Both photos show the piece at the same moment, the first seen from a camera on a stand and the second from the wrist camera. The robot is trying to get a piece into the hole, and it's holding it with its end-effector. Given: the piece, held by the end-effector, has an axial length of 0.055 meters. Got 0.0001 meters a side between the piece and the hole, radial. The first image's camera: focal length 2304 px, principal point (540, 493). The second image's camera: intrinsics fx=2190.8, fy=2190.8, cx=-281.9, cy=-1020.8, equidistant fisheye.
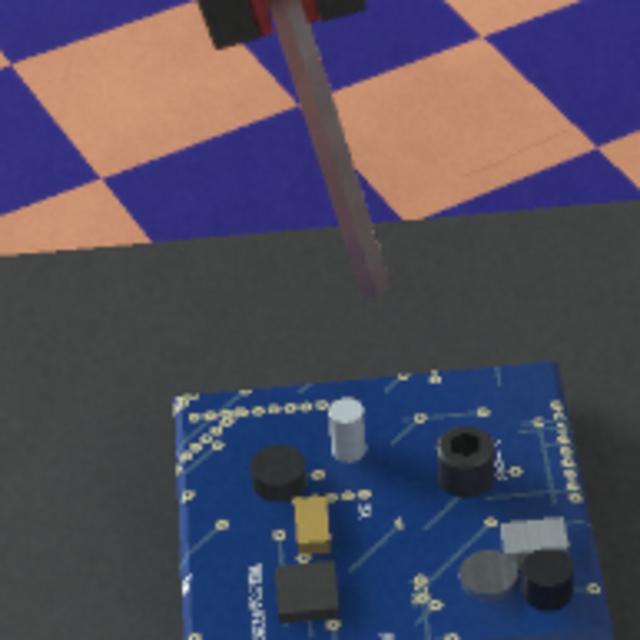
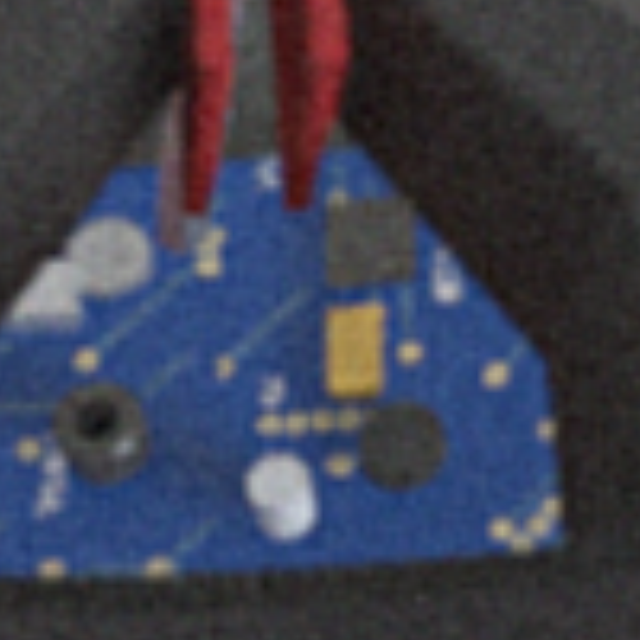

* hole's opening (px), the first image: (465, 444)
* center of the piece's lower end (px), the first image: (375, 287)
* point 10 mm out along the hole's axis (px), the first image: (463, 381)
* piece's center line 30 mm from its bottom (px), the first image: (304, 60)
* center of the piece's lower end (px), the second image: (181, 231)
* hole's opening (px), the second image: (95, 419)
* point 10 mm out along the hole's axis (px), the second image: (74, 366)
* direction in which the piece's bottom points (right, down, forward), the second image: [0.10, 0.87, 0.49]
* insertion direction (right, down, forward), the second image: [0.27, 0.85, 0.45]
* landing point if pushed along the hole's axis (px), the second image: (225, 391)
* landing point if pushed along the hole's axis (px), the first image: (387, 463)
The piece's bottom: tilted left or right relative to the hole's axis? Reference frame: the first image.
right
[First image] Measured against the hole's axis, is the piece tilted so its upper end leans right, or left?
left
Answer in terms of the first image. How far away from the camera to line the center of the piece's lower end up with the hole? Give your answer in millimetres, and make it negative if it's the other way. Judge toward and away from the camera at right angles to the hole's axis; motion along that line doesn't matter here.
2.4
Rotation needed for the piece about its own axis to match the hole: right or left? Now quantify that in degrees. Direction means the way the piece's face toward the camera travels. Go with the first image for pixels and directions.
Unclear from this view: somewhere between 14 degrees left and 19 degrees right. A closer look or another angle would help.
